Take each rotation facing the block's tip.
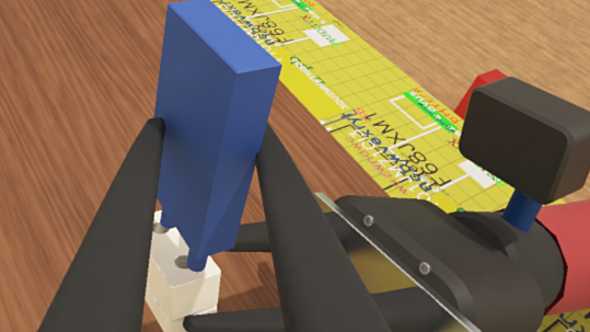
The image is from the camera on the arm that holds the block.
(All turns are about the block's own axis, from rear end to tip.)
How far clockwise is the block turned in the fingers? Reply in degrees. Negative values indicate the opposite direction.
29
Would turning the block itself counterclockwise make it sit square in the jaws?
Yes
